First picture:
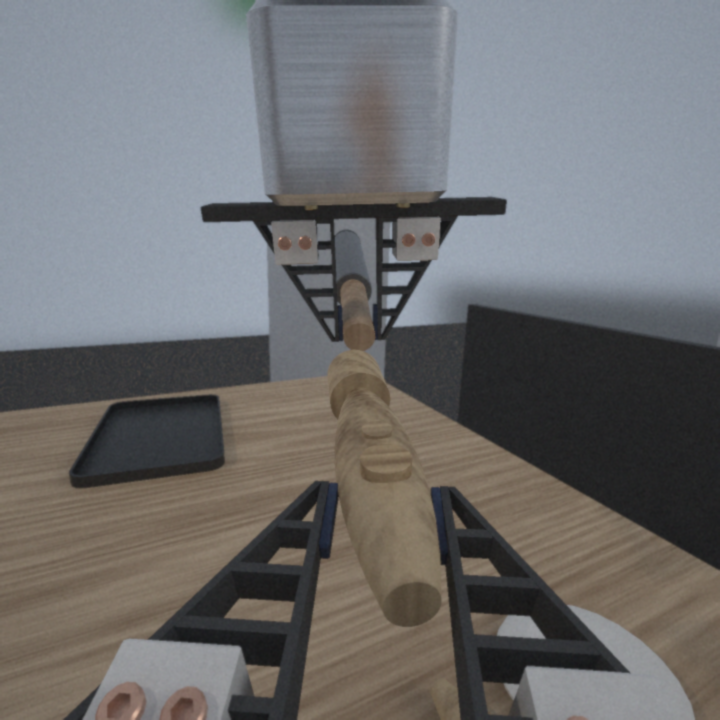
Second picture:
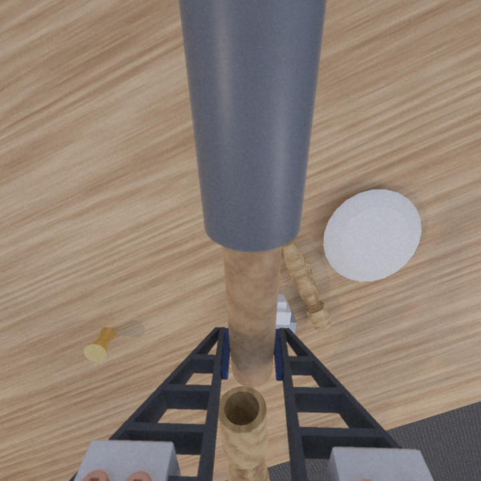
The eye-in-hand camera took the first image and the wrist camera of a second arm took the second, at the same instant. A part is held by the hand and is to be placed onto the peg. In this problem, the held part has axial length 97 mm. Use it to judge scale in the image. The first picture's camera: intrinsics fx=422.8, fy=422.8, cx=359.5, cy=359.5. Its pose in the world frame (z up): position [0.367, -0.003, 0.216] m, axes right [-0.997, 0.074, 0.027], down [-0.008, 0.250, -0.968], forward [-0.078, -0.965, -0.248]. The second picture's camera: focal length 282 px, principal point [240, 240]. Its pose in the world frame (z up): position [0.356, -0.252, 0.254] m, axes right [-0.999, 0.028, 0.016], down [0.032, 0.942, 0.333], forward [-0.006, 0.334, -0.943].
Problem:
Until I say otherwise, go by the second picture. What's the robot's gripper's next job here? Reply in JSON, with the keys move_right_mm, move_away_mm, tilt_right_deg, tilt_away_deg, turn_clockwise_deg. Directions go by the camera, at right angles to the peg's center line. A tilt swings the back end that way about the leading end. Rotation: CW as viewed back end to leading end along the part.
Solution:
{"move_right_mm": 4.0, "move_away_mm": -0.4, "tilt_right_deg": -2, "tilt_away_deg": 10, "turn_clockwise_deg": 0}
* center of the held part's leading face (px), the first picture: [353, 374]
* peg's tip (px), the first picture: [359, 337]
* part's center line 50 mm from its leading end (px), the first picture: [371, 445]
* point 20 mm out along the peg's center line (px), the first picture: [362, 361]
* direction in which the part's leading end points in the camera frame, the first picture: [-0.11, -0.34, 0.93]
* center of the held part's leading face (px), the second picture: [241, 407]
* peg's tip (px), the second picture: [252, 367]
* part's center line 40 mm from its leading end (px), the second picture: [247, 465]
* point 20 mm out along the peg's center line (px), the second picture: [251, 397]
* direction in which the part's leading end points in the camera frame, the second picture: [-0.06, -0.91, -0.42]
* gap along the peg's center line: 29 mm
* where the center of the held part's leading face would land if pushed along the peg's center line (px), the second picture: [240, 366]
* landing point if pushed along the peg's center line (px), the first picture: [350, 338]

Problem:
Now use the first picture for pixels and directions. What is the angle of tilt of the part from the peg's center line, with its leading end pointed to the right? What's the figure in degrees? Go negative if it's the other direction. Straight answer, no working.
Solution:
-3.5

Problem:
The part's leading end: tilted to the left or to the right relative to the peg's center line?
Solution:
left
